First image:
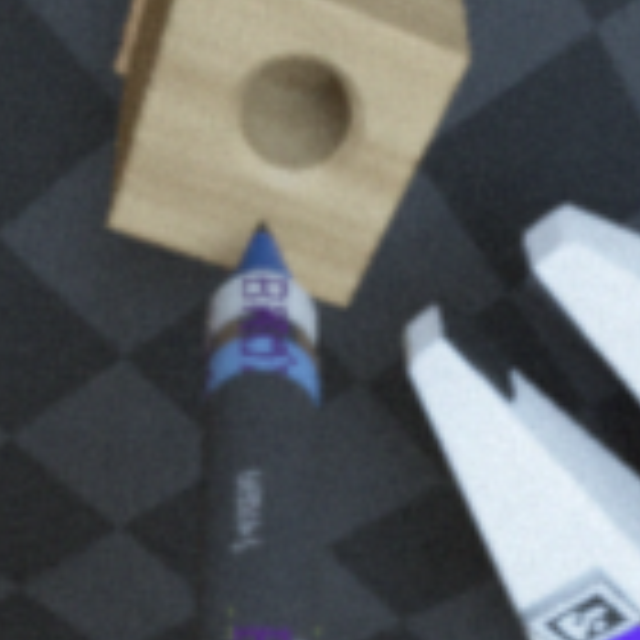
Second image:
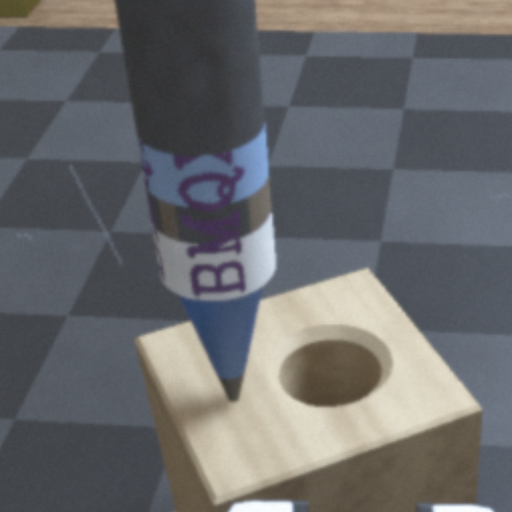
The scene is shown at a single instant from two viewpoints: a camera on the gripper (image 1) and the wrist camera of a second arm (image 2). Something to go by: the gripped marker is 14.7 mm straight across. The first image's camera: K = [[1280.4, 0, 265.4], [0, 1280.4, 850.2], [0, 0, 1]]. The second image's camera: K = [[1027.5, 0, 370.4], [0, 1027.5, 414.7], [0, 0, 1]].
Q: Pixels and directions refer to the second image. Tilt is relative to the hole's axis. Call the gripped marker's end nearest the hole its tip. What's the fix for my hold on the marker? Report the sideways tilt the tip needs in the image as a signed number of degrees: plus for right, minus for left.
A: 2°

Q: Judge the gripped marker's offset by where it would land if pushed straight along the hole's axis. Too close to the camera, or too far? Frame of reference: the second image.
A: Too close.

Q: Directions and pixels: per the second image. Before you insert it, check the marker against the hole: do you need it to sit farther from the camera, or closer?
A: Farther

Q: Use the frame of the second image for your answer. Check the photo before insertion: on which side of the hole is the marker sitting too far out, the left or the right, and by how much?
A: The left, 14.3 mm

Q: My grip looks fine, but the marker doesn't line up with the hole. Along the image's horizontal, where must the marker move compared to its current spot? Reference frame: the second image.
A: To the right of it.
